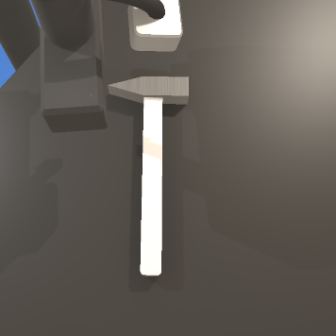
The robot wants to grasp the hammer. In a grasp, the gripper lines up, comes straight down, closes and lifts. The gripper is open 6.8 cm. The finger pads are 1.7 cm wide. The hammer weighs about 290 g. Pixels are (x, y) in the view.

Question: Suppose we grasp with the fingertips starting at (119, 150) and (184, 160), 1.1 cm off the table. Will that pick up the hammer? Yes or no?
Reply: Yes
